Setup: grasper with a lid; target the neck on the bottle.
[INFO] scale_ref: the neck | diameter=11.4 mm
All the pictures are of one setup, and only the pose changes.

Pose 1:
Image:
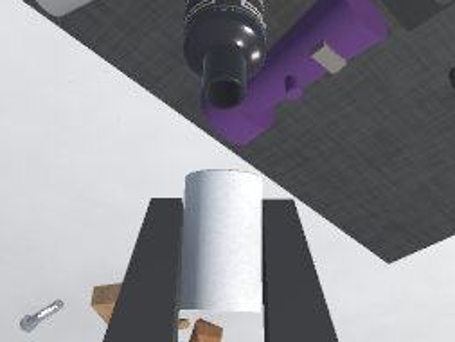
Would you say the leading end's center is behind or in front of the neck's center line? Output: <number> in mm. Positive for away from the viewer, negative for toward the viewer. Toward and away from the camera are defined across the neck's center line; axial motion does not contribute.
-2.6
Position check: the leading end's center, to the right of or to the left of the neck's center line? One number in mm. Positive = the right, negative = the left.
0.1
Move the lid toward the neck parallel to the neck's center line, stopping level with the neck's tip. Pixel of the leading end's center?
(224, 86)
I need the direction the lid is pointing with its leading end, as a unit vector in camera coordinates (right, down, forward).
[0.03, -0.97, 0.25]

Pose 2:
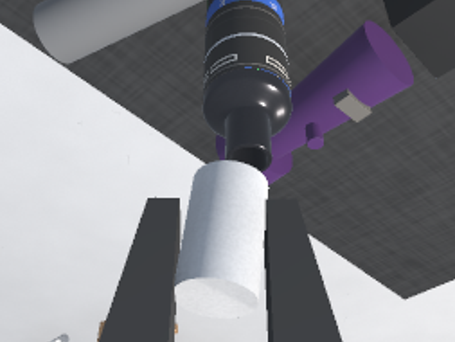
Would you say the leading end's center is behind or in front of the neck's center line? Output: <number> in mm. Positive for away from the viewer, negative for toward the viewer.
-3.5
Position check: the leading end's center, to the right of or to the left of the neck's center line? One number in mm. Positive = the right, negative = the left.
-4.3
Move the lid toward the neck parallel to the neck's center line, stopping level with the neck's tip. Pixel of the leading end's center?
(230, 150)
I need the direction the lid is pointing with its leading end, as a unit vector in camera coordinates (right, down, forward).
[0.11, -0.77, 0.63]

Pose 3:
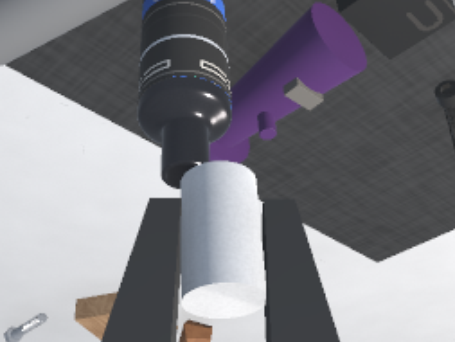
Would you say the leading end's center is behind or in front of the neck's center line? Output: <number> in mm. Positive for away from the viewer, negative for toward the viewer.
-1.8
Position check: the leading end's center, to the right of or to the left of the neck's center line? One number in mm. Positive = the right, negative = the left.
7.4
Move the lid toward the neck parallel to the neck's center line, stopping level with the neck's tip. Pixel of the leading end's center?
(217, 170)
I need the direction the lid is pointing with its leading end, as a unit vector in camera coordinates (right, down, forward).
[-0.05, -0.80, 0.60]

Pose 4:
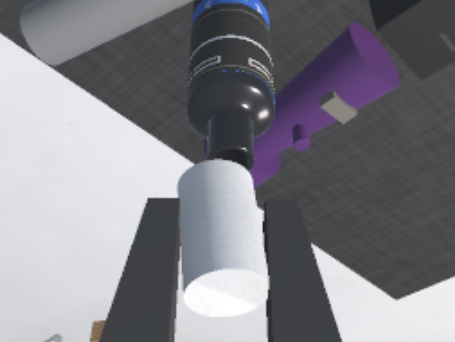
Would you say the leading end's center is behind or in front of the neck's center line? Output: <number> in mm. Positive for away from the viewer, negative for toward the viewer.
-3.8
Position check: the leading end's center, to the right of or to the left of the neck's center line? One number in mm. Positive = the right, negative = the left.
-3.7
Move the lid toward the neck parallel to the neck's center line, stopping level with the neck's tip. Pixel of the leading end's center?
(215, 151)
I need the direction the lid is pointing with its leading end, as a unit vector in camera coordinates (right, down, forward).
[-0.10, -0.71, 0.69]

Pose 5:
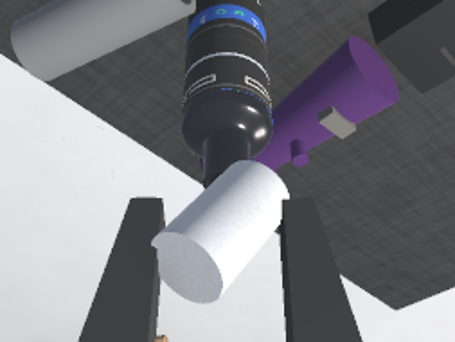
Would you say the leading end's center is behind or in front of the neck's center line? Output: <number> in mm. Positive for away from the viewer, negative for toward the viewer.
-2.7
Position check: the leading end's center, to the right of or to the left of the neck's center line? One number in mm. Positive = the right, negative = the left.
6.9
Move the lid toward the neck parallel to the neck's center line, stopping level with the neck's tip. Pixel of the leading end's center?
(256, 176)
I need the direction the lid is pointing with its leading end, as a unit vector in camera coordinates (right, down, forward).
[0.51, -0.48, 0.71]

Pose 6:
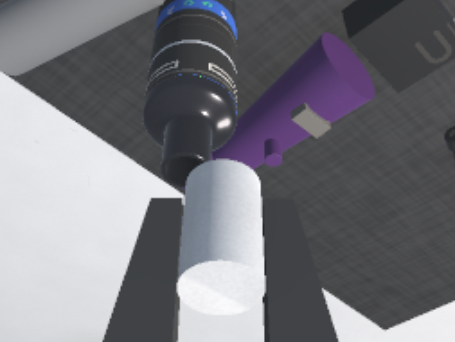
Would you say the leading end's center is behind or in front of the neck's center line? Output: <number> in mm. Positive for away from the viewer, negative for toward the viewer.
2.5
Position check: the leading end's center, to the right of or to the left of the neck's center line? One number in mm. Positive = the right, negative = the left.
8.7
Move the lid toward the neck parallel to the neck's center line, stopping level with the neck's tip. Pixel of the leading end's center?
(223, 180)
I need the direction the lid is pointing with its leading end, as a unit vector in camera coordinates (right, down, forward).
[0.00, -0.66, 0.75]

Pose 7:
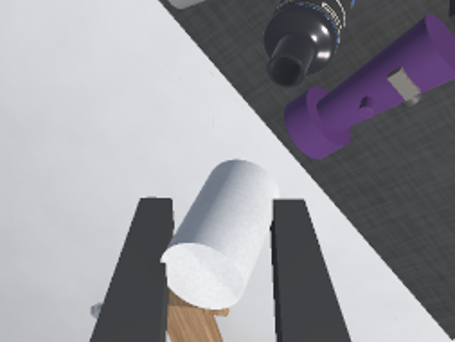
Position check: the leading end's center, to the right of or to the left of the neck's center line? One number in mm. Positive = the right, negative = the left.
3.1
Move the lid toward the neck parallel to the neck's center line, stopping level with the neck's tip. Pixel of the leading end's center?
(296, 73)
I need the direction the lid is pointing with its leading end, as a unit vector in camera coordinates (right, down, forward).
[0.30, -0.55, 0.78]

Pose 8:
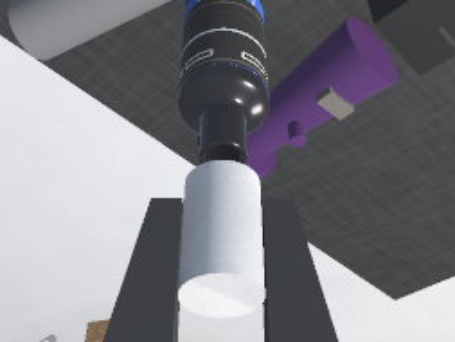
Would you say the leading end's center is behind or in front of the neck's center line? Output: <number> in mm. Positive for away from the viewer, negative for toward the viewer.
0.0
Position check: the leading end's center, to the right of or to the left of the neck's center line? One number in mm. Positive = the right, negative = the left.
0.0
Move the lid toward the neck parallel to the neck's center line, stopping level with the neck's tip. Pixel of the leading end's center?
(222, 158)
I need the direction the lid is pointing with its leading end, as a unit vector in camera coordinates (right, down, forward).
[0.00, -0.74, 0.67]
